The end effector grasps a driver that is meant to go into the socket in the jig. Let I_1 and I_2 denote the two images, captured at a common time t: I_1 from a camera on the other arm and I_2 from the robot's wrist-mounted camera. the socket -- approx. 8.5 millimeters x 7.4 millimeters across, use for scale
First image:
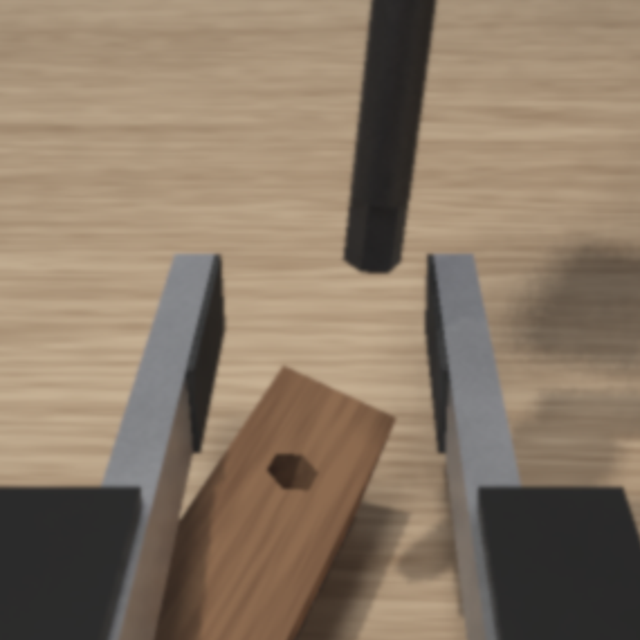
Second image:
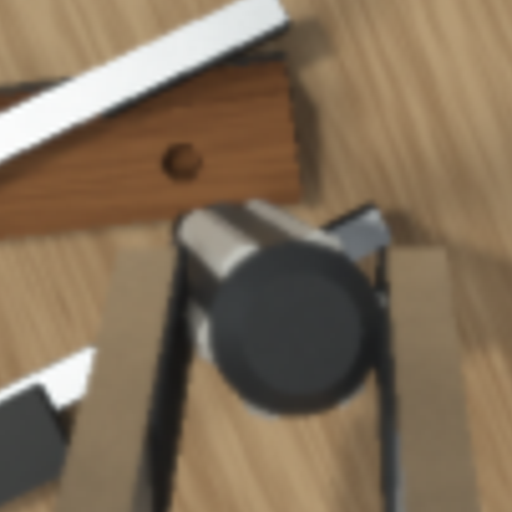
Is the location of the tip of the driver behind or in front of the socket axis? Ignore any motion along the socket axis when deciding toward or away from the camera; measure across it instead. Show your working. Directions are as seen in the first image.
The first image: tip at (371,264), socket at (292,471)
The second image: tip at (192,231), socket at (181,162)
Let g be the gap along the axis, d the offset away from the first image's camera, and s the offset to the right in the first image
s ≈ 0.5 mm
In the first image it looks 30.1 mm out along the axis: 0.7 g + 0.71 d = 30.1
In the second image it looks 2.9 mm across the axis (right is positive): 0.94 d + 0.35 s = 2.9
Solving: g = 40.1 mm, d = 2.9 mm
Final answer: behind
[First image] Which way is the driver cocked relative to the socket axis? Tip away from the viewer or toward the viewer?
toward
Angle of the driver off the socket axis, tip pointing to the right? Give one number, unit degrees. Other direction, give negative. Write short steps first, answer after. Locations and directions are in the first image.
Tip at (371,264)
30 mm back along its center line: (398,48)
If it were straight, that would be at (441,74)
The difference has a component of 50.5 px to the left
At about 8.06 px/mm, that's 50.5 / 8.06 = 6.3 mm
Its tail end leans asin(6.3 / 30) = 12° that way, so its tip points to the right
Final answer: 12
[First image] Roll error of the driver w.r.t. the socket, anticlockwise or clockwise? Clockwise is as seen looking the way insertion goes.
clockwise
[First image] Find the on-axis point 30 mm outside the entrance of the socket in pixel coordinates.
(344,328)
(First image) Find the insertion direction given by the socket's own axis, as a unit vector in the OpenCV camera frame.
[-0.28, 0.76, 0.59]
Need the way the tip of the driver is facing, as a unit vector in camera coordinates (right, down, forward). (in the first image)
[-0.11, 0.90, 0.43]
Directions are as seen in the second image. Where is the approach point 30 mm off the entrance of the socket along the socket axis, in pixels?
(176,214)
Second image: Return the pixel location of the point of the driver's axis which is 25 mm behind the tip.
(207,246)
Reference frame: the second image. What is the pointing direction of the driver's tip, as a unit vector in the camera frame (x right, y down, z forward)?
[-0.17, -0.13, 0.98]
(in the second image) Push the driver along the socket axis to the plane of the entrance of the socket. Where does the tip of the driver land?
(197,161)
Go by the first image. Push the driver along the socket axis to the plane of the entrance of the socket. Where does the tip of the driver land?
(299,460)
